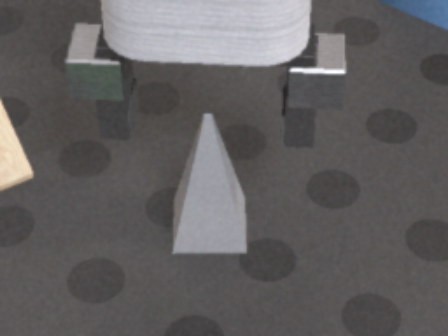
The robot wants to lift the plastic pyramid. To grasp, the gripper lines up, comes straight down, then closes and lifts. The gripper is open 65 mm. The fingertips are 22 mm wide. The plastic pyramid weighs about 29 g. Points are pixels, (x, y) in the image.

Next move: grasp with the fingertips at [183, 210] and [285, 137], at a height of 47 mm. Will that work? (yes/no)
no
